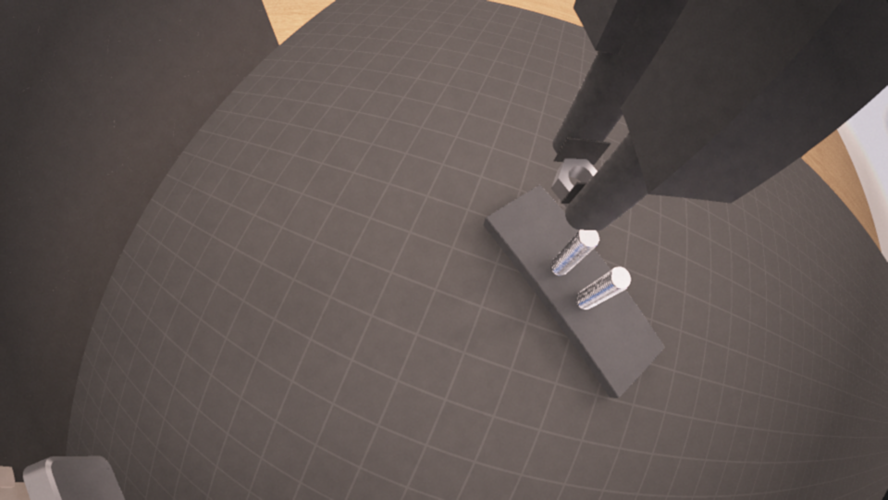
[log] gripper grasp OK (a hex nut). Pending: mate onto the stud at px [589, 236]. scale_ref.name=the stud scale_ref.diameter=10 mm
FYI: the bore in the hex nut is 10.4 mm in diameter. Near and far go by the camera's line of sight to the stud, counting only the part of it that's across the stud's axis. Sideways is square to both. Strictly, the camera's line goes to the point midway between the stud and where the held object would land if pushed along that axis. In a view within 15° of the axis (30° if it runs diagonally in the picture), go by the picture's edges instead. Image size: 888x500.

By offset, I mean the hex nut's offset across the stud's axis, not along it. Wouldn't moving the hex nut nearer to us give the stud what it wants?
Yes
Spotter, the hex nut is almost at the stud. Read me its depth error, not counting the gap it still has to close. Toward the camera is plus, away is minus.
-1 mm
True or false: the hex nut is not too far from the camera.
False
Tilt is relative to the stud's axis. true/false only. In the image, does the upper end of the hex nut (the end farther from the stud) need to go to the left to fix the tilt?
true
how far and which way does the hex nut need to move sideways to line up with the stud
17 mm right
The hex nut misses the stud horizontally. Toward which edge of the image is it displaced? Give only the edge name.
left
